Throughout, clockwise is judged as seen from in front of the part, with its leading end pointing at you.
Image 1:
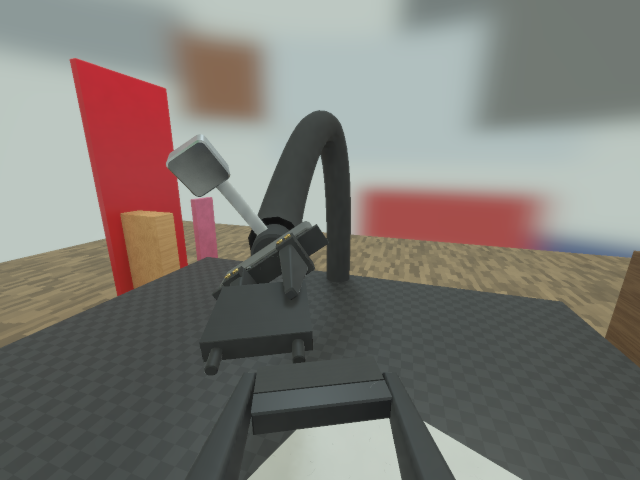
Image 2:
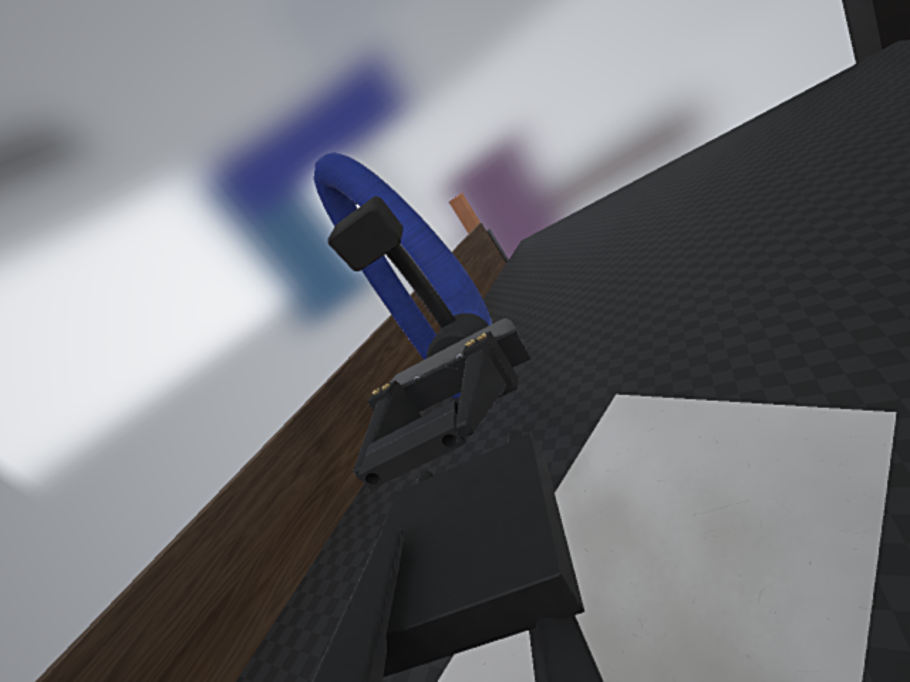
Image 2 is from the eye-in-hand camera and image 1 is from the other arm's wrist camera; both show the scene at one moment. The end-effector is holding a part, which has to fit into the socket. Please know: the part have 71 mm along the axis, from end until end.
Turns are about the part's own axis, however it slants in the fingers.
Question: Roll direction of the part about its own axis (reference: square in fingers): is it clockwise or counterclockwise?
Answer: Clockwise
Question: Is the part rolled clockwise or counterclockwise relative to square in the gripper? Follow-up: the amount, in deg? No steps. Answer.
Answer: 30.4° clockwise
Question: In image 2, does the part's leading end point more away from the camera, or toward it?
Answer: Away
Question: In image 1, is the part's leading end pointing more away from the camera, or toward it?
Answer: Toward
